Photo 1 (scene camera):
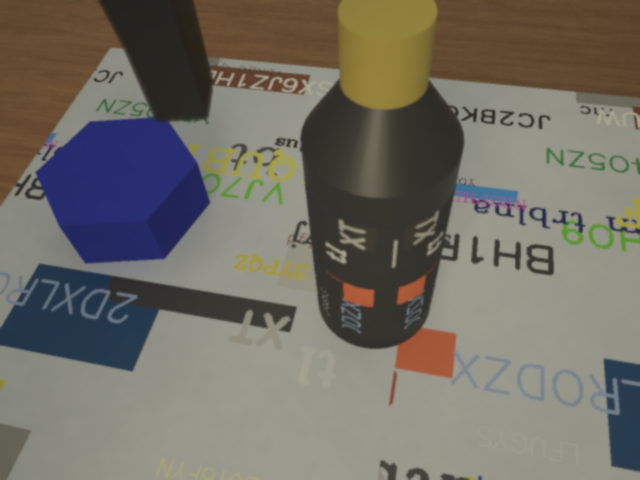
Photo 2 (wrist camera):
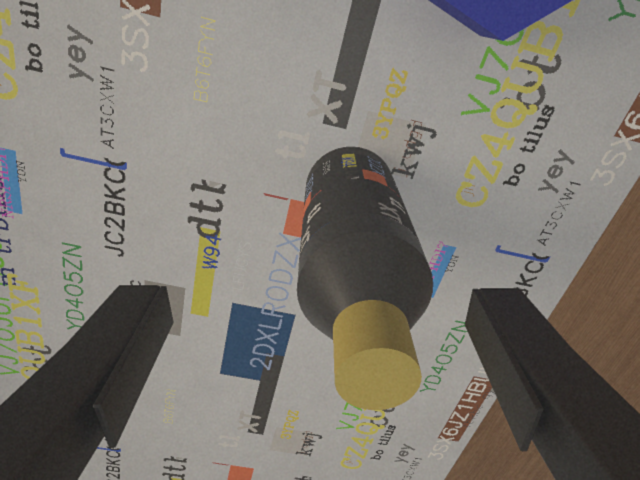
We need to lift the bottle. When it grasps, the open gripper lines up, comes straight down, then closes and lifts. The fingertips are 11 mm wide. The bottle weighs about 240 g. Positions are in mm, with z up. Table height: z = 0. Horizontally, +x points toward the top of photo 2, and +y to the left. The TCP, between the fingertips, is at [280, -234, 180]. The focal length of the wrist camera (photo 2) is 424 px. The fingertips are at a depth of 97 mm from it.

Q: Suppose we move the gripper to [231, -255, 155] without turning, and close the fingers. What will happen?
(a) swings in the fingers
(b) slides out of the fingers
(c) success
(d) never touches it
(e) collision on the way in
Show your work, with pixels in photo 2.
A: Open fingertips: [279, 374] and [481, 376]
Their height above the table: 155 mm
Way in: clear.
The fingers overlap it by 5 mm from their tips.
Width at the pads: 27 mm
Once gripped, the pads press on it head-on.
Weight: about 240 g
Center of mass: [356, 239], 3 mm horizontally from the middle of where it's gripped
The pads can hold that.
Answer: c

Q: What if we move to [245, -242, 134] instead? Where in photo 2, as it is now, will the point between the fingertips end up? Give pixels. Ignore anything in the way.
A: [340, 302]

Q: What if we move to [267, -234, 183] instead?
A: [319, 354]

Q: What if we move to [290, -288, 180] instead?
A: [568, 265]

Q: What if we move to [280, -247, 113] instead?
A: [355, 191]

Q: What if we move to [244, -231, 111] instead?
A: [313, 269]

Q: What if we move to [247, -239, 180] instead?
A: [335, 404]

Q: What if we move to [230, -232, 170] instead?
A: [312, 411]
